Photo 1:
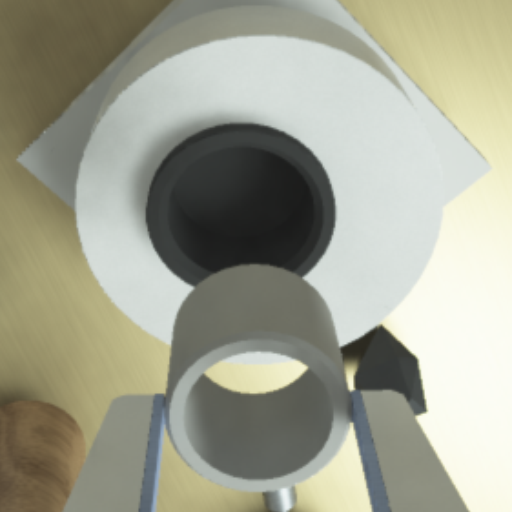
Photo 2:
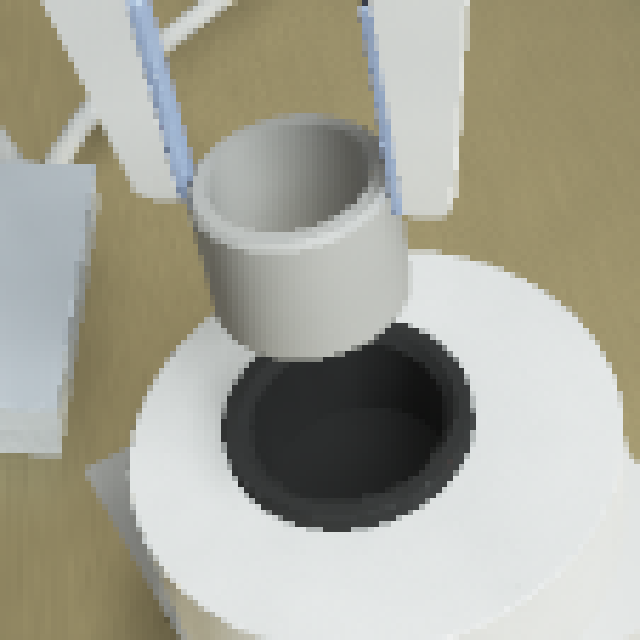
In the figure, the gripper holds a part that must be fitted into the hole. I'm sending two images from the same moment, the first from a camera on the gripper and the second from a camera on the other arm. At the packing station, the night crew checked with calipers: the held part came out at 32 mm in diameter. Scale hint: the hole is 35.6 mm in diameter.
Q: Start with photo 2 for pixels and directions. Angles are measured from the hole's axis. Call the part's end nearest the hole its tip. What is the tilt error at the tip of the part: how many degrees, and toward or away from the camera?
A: 3.6° toward the camera
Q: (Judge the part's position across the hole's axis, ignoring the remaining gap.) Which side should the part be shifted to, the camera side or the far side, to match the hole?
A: The far side, 5.2 mm.
